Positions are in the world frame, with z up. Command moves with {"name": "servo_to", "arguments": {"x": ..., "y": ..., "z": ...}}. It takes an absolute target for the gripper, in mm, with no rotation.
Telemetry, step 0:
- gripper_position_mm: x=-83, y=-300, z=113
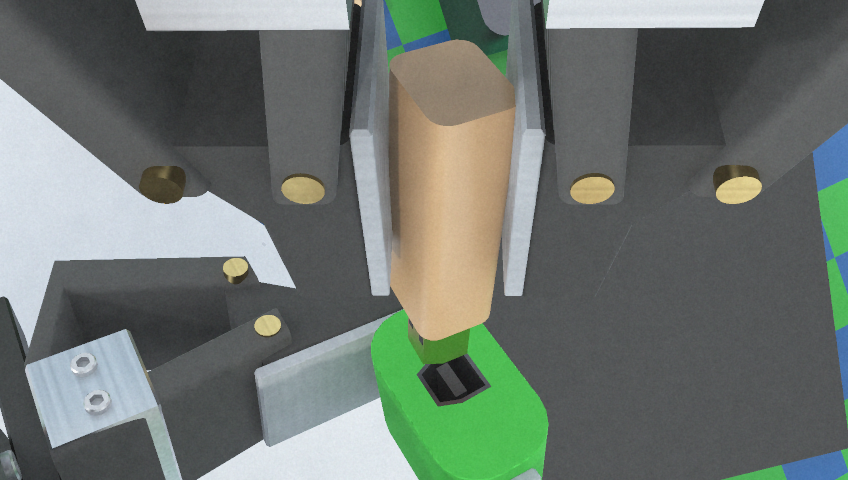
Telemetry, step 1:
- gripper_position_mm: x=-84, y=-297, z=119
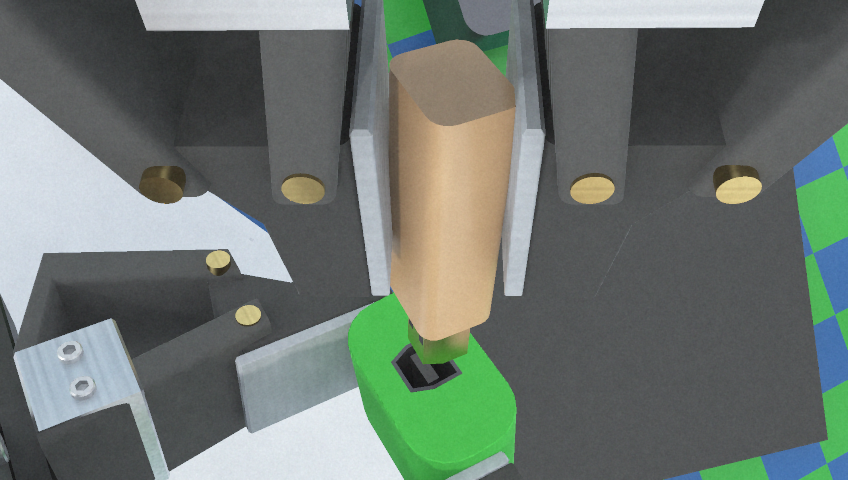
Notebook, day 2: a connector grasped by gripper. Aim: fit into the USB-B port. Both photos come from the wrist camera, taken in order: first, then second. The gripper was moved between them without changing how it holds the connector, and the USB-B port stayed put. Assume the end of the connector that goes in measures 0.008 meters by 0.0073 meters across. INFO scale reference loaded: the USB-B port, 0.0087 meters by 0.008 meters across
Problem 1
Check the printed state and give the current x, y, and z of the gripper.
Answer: x=-84, y=-297, z=119
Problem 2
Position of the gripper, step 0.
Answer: x=-83, y=-300, z=113
